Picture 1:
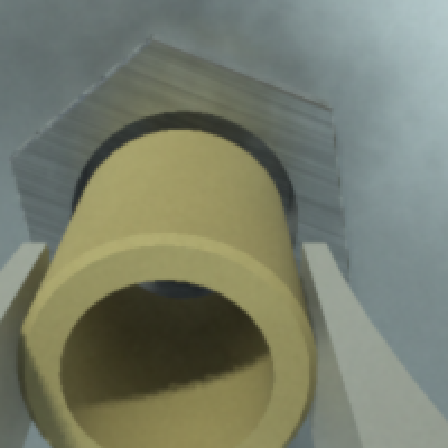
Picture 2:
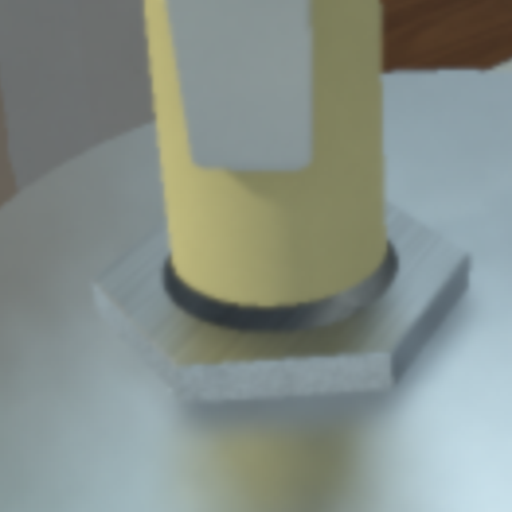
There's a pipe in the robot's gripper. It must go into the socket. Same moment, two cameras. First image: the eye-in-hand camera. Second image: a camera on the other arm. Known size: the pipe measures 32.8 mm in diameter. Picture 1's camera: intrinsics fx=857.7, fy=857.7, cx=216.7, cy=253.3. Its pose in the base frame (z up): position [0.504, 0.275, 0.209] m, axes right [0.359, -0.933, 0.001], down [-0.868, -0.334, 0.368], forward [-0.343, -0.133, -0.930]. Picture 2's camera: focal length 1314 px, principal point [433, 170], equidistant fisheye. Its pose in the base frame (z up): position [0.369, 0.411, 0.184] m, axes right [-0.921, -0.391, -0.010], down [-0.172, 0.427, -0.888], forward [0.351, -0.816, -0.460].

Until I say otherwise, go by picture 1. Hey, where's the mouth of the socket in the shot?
[184, 223]
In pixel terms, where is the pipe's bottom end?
[181, 232]
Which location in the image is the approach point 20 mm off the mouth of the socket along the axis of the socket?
[179, 271]
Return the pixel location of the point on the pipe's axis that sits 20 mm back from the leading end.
[176, 283]
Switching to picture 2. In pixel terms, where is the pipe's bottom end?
[279, 247]
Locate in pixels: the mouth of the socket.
[280, 265]
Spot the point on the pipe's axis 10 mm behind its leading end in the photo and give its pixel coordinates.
[274, 189]
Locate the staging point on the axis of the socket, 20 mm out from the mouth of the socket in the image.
[271, 149]
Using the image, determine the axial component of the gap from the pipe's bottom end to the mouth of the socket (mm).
4
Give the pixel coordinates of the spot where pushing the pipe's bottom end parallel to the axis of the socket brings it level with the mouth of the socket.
[280, 266]
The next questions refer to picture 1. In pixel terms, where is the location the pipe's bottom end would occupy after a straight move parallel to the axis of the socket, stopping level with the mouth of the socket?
[182, 224]
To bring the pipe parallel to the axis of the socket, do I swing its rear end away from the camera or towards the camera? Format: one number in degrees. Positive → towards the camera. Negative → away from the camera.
0
